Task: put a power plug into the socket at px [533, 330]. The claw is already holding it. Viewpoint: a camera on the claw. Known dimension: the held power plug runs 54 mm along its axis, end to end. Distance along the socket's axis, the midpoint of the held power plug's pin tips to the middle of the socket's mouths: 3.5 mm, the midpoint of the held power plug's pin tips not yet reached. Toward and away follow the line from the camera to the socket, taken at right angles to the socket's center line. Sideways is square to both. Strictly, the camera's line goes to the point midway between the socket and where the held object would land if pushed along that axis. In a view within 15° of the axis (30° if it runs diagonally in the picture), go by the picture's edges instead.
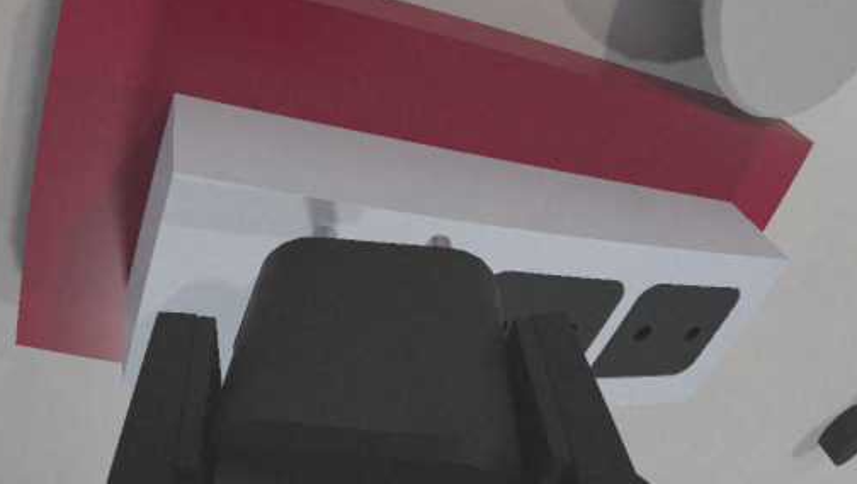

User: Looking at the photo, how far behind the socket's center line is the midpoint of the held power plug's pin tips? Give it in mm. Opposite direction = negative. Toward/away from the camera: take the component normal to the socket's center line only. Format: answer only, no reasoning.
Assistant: -46.8
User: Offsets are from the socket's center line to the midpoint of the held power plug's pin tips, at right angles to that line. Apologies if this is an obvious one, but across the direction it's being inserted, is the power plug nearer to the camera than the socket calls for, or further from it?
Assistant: nearer
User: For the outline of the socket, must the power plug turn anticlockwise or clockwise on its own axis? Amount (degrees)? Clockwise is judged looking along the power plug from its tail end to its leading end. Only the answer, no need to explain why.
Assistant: Clockwise, 16°
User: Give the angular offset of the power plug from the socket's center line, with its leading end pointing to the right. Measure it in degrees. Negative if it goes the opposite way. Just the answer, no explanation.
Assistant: +13
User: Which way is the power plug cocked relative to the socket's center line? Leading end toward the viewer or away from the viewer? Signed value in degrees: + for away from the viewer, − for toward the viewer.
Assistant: +12
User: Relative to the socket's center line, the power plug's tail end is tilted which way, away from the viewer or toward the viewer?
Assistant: Toward
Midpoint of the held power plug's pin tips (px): (382, 239)
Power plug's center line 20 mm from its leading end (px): (376, 316)
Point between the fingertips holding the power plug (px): (362, 353)
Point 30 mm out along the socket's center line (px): (593, 436)
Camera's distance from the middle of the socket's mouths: 15.7 cm
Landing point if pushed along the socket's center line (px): (377, 227)
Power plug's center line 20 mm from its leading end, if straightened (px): (416, 322)
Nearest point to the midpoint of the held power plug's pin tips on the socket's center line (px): (539, 342)
